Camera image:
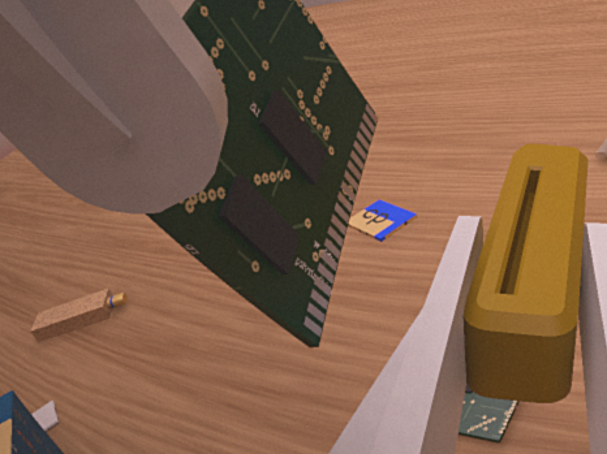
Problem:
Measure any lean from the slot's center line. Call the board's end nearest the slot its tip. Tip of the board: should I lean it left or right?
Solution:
Left.
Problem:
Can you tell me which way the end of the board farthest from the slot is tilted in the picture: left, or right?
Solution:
Left
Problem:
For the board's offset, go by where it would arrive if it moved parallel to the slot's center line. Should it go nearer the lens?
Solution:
No
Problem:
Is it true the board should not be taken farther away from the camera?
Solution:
No
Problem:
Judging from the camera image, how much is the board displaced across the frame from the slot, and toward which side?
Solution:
28.2 mm toward the left
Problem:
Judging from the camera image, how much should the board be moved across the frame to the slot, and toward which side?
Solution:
28.2 mm toward the right
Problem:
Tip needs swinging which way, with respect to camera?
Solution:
Toward the camera.
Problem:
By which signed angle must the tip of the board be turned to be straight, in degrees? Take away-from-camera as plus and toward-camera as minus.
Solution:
-20°
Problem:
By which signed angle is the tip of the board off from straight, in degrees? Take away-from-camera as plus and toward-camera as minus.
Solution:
+20°
